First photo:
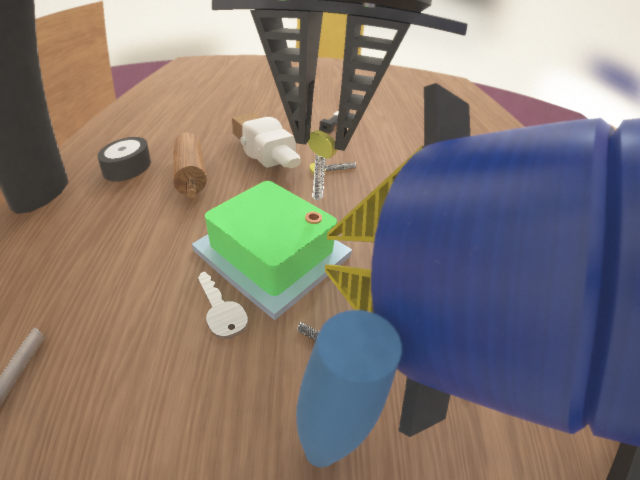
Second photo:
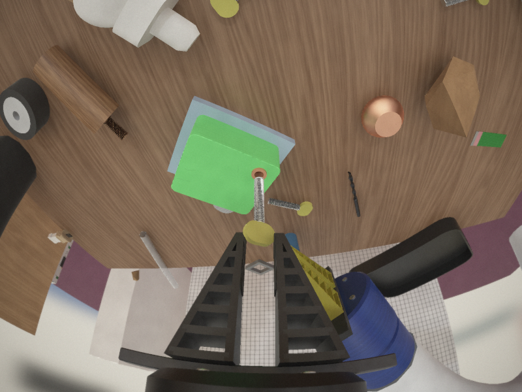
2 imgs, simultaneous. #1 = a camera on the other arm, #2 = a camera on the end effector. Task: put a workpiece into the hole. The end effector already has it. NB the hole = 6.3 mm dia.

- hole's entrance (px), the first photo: [313, 216]
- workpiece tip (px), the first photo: [317, 197]
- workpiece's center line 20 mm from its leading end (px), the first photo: [319, 170]
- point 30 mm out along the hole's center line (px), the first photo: [317, 173]
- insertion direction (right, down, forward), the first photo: [-0.08, 0.74, 0.67]
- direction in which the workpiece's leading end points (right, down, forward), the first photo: [-0.07, 0.66, 0.75]
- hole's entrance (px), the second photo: [259, 175]
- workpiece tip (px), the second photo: [259, 179]
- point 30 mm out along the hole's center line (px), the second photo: [258, 209]
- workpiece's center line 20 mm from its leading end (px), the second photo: [259, 206]
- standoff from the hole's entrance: 11 mm
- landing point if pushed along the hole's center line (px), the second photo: [259, 168]
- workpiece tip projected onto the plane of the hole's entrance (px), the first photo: [316, 211]
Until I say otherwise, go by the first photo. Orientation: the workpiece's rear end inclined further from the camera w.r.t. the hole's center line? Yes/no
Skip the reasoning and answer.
no
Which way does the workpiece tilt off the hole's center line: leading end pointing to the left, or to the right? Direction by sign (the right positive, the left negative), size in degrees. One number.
0
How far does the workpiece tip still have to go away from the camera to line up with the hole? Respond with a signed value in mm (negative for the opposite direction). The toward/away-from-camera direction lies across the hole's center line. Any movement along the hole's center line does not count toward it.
-6
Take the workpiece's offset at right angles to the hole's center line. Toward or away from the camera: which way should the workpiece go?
Toward the camera
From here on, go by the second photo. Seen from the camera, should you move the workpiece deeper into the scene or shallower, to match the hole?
Deeper
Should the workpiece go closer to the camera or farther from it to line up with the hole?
Farther
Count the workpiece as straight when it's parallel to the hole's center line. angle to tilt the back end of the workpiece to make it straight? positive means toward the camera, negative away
+7°
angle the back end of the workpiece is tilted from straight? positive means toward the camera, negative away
-7°
